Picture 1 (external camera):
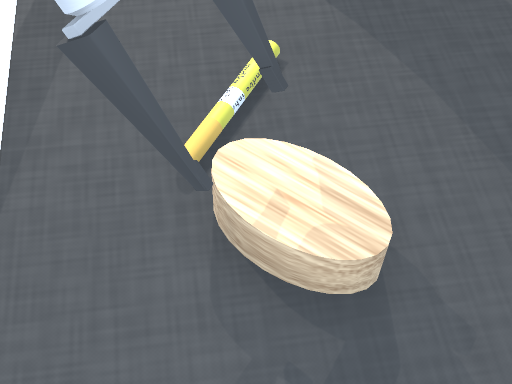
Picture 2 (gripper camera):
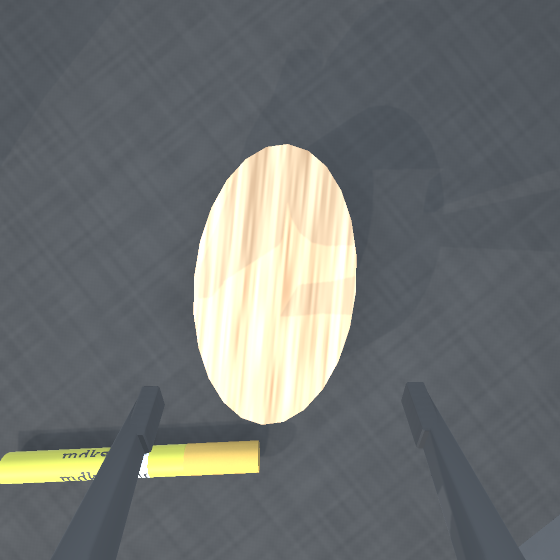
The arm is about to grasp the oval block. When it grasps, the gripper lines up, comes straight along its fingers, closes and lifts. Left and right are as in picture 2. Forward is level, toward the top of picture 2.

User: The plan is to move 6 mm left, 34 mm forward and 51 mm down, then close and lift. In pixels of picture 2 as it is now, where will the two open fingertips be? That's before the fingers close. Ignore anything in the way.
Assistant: [184, 294] and [357, 291]

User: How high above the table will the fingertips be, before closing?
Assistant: 30 mm

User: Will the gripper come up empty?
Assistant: No

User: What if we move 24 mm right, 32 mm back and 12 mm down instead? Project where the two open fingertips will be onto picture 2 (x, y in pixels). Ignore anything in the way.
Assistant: [233, 466] and [454, 463]

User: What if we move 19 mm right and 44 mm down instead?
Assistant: [232, 366] and [412, 363]
